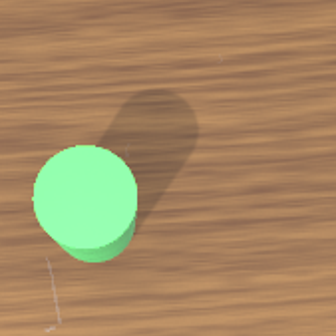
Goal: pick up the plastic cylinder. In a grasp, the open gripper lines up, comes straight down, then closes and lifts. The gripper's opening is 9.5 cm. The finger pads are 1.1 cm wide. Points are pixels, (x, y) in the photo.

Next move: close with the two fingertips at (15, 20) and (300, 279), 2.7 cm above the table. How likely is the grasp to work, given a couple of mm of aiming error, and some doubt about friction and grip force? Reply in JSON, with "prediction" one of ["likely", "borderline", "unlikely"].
{"prediction": "unlikely"}
